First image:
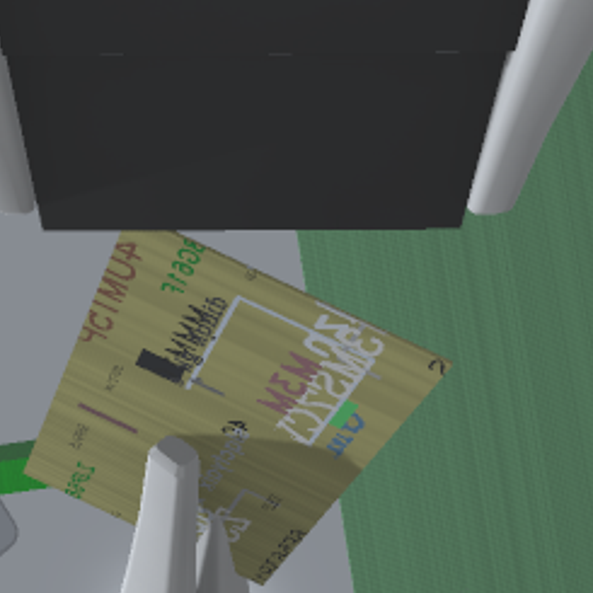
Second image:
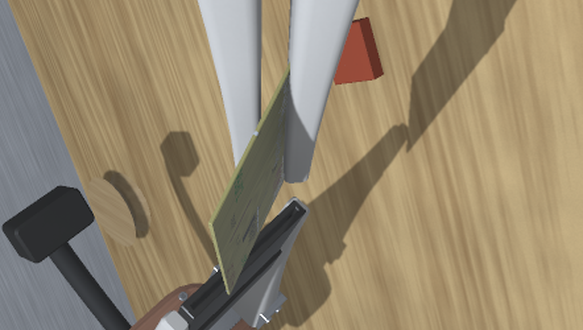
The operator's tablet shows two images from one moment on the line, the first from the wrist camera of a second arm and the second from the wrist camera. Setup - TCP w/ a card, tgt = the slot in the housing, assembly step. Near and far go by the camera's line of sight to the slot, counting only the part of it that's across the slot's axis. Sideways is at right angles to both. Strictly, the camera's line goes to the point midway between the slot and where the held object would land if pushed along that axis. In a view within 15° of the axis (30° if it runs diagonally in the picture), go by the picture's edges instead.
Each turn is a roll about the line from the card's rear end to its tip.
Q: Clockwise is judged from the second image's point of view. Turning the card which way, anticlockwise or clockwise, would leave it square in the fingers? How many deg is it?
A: anticlockwise, 26°
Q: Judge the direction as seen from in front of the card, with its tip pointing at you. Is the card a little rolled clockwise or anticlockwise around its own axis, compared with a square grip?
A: anticlockwise
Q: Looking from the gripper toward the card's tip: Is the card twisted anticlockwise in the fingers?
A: no
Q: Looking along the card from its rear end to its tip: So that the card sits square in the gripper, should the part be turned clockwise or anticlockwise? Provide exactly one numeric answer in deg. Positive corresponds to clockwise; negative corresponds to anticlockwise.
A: -26
